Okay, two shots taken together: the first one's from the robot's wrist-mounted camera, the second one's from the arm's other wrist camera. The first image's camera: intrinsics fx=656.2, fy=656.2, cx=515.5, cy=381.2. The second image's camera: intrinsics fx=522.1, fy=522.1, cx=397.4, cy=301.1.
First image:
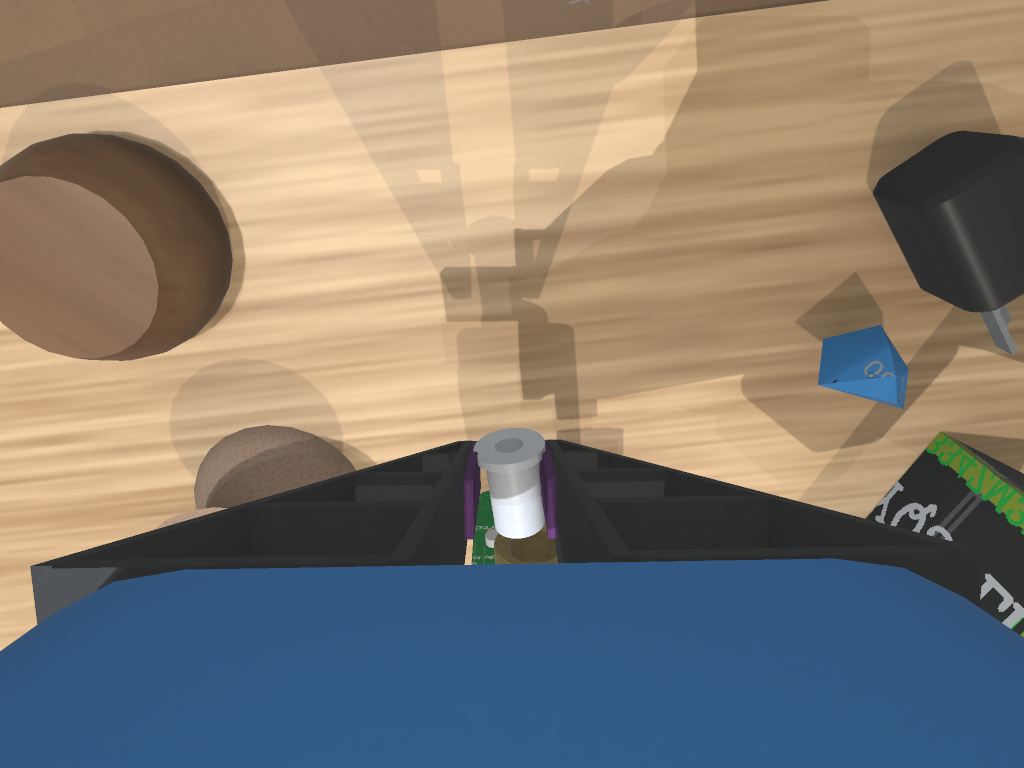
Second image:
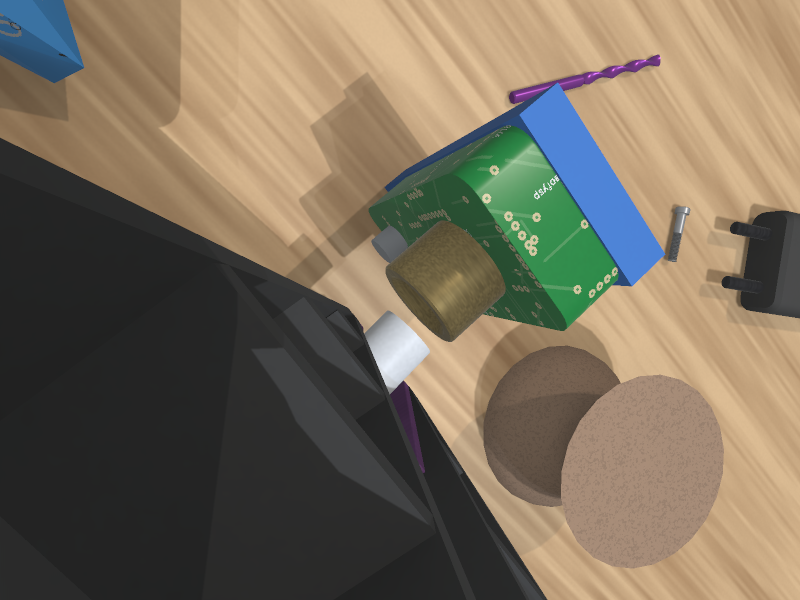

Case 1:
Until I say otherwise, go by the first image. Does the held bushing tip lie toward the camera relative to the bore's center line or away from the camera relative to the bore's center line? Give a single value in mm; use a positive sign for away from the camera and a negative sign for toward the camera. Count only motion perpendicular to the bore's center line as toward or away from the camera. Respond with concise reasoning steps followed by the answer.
The first image: tip at [519, 522], bore at [534, 541]
The second image: tip at [408, 331], bore at [417, 305]
Let g be the gap along the axis, d the offset away from the first image's camera, and s the offset to the right in the first image
s ≈ -3.1 mm
In the first image it looks 4.3 mm out along the axis: 0.79 g + 0.62 d + 0.01 s = 4.3
In the second image it looks 4.5 mm out along the axis: 0.98 g + 0.19 d - 0.05 s = 4.5
Solving: g = 4.1 mm, d = 1.8 mm
Answer: +1.8

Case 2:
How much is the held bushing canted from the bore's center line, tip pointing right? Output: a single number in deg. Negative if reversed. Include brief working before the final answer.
Tip at [519, 522]
20 mm back along its center line: [509, 446]
If it were straight, that would be at [515, 445]
The difference has a component of 6.3 px left
At about 4.68 px/mm, that's 6.3 / 4.68 = 1.3 mm
Its rear end leans asin(1.3 / 20) = 4° that way, so its tip points right
Answer: +4
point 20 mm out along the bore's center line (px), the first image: [531, 465]
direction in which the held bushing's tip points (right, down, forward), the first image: [0.12, 0.90, 0.41]
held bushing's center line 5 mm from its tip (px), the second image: [389, 350]
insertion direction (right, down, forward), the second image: [0.74, -0.65, 0.17]
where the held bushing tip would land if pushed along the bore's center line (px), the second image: [424, 317]
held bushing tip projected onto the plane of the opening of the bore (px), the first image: [520, 537]

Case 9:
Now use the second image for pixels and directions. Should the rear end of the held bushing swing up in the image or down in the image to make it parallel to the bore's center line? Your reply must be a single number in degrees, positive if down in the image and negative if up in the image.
-4

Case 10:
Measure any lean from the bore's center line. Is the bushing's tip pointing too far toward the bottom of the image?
No
